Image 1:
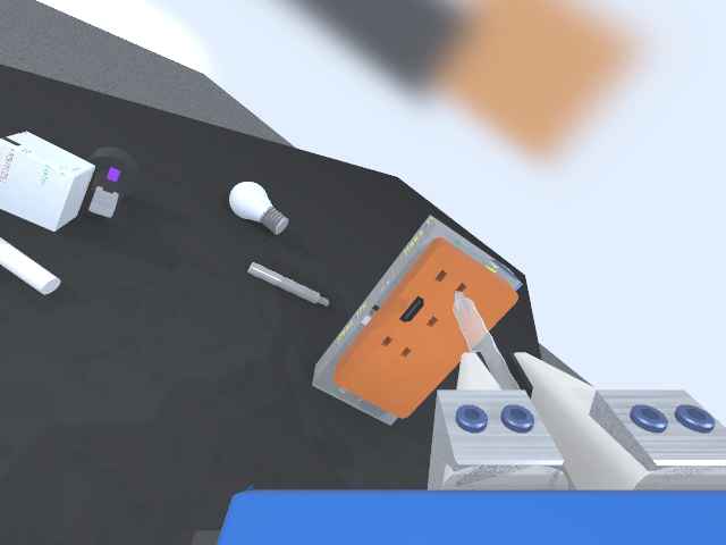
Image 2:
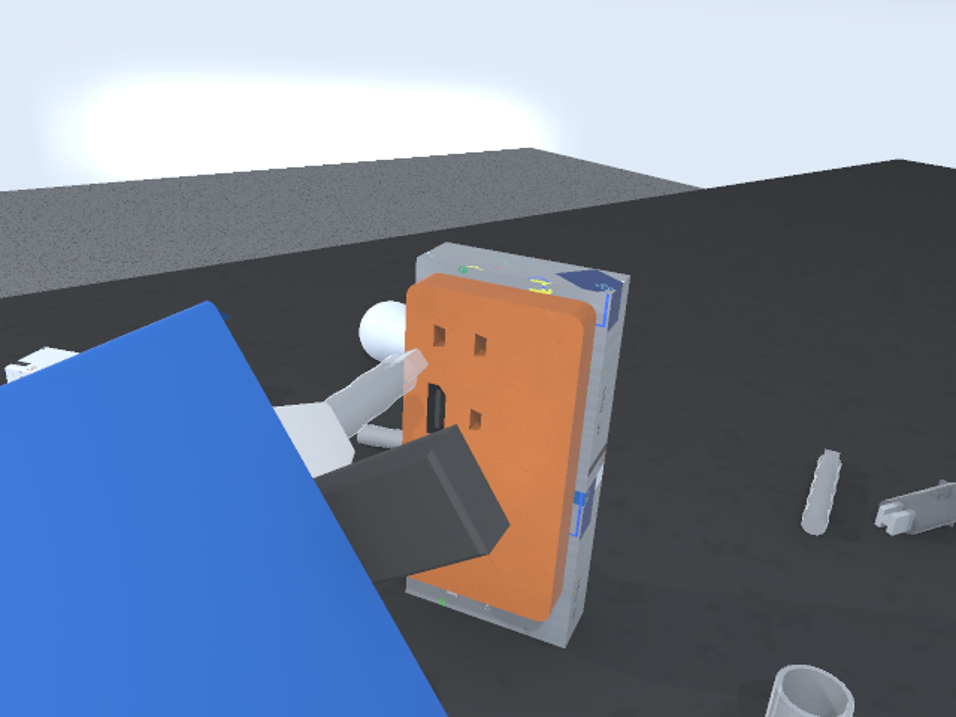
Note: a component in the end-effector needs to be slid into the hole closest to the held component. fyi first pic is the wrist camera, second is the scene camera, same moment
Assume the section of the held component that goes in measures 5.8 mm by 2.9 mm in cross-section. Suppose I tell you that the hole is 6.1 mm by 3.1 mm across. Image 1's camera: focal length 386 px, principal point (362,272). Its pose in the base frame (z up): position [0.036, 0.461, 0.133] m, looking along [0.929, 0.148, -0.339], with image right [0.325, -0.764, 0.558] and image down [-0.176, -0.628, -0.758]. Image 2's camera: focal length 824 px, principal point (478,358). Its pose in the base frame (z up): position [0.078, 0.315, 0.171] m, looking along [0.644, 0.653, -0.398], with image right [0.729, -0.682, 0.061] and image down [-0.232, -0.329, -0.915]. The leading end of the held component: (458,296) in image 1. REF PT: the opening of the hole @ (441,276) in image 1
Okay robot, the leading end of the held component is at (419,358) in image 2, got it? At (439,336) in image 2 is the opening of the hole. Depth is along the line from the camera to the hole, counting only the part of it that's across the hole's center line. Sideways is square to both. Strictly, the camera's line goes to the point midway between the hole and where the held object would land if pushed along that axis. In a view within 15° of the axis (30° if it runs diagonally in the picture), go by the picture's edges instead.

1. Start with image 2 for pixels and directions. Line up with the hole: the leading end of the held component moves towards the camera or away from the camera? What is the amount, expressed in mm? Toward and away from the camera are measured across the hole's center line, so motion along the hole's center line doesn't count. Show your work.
Image 2: tip at (419,358), hole at (439,336)
Image 1: tip at (458,296), hole at (441,276)
Let g be the gap along the axis, d the offset away from image 2's camera, and s the offset downward in image 2
s ≈ 1.4 mm
In image 2 it looks 6.7 mm out along the axis: 0.55 g + 0.84 d - 0.01 s = 6.7
In image 1 it looks 3.0 mm across the axis (right is positive): -0.96 d - 0.27 s = 3.0
Solving: g = 17.6 mm, d = -3.5 mm
Answer: 3.5 mm away

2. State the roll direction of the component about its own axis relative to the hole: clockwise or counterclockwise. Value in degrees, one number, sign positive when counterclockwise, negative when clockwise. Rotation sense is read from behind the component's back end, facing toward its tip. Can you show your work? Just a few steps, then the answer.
Across its tip, its midline runs from (412,348) to (425,369)
Matched to the hole, that would run from (419,347) to (418,370)
So it's rolled about 39° counterclockwise
Answer: +39
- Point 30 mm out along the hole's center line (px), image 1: (455,310)
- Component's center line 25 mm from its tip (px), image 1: (474,330)
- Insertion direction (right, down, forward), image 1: [0.00, -0.41, 0.91]
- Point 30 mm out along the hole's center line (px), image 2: (379,380)
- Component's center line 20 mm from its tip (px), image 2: (375,391)
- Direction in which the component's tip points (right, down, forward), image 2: [0.40, -0.34, 0.85]
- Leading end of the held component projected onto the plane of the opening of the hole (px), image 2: (452,334)
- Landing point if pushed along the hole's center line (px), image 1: (449,278)
